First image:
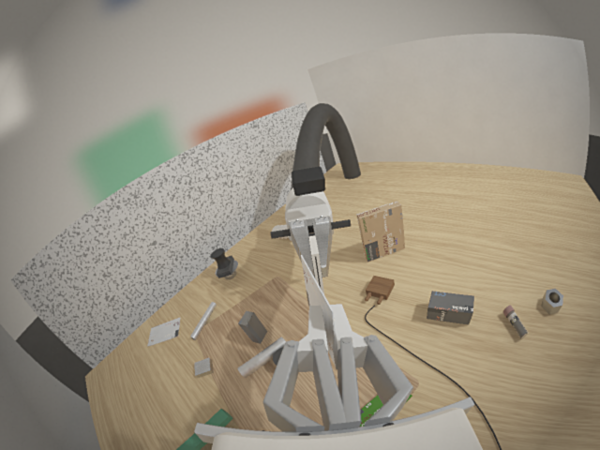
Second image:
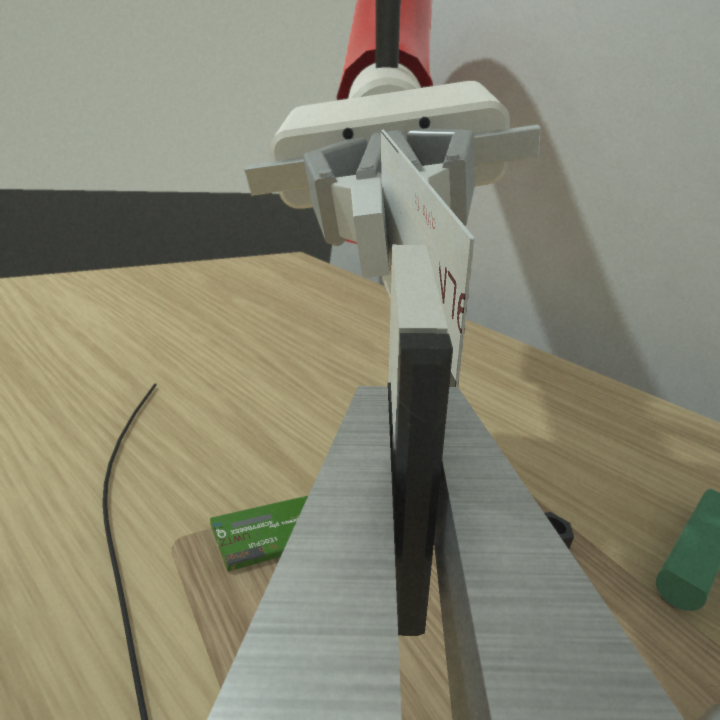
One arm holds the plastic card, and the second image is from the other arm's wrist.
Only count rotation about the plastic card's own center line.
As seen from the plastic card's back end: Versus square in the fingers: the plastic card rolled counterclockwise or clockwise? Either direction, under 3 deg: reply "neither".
counterclockwise
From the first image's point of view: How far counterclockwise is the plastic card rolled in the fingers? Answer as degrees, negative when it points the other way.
6
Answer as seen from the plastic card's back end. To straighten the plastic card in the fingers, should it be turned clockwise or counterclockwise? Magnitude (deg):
clockwise, 6 deg
